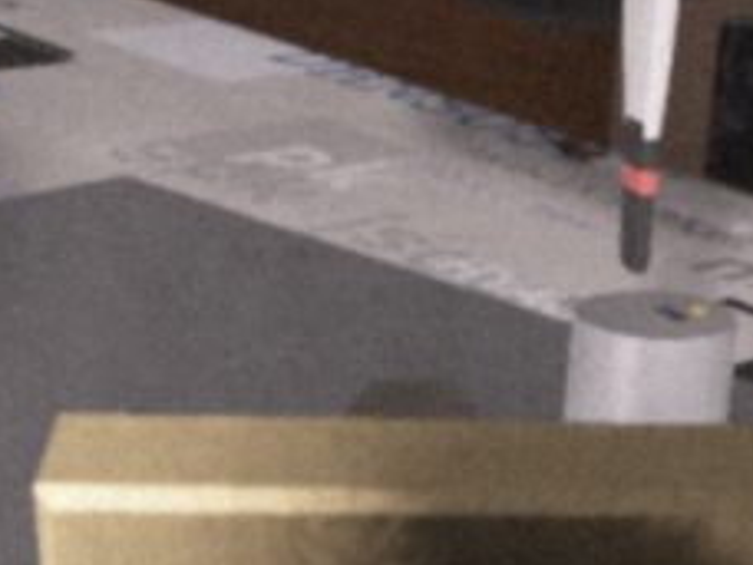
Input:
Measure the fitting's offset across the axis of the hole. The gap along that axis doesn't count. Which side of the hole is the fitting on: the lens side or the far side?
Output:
the far side
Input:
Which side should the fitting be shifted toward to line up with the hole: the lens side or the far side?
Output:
the lens side
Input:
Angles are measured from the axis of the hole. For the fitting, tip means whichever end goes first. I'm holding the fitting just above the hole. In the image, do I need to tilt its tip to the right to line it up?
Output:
No
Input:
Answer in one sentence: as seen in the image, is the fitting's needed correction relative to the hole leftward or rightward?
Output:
Its needed correction is rightward.
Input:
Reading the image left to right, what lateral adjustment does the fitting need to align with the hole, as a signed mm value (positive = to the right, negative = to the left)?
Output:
+5.4 mm
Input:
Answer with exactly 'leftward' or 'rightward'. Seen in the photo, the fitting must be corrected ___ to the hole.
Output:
rightward
